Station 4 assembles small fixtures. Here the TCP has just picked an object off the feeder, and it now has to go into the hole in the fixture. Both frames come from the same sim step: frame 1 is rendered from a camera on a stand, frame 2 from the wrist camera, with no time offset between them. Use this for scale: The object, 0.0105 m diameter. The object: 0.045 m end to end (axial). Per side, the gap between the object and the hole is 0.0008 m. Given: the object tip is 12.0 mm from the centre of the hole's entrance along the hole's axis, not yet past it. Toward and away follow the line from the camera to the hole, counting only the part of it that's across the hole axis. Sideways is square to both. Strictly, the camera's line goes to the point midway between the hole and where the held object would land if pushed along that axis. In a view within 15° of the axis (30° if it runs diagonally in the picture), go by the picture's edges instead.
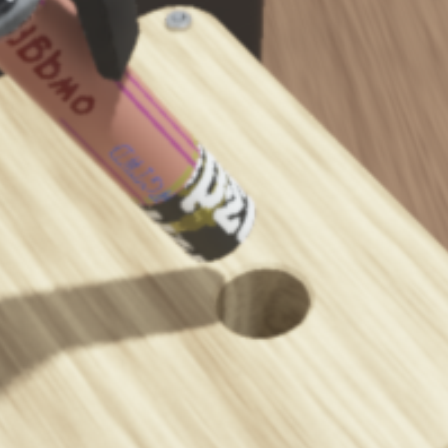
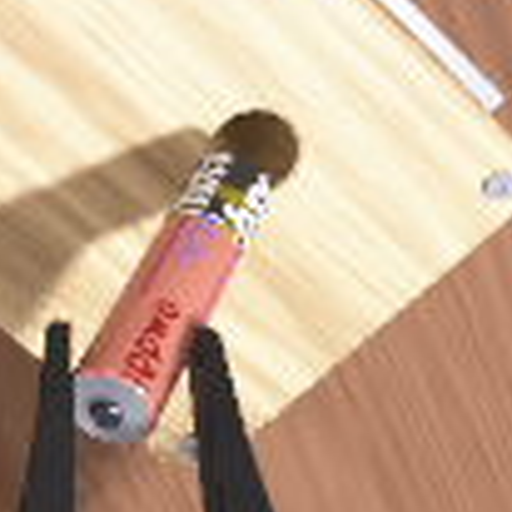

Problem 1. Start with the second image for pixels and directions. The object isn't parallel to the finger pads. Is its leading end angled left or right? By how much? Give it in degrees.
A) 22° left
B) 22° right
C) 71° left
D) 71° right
B
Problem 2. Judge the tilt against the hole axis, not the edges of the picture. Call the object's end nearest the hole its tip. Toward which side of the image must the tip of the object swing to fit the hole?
Left
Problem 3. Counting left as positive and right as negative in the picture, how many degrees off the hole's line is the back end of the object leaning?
26°
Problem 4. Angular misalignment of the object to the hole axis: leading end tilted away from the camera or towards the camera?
towards
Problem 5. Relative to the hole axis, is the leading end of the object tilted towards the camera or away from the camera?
towards
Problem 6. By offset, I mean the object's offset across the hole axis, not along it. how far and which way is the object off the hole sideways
4.2 mm left
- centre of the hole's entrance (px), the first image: [262, 300]
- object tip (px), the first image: [220, 228]
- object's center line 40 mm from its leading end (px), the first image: [28, 27]
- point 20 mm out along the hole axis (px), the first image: [250, 187]
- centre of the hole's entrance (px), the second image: [253, 154]
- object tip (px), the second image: [230, 187]
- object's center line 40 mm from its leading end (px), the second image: [121, 386]
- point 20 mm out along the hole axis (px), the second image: [276, 213]
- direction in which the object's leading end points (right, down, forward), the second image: [0.43, -0.58, 0.69]
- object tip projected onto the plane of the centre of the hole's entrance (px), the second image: [219, 153]
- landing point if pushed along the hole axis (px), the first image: [228, 294]
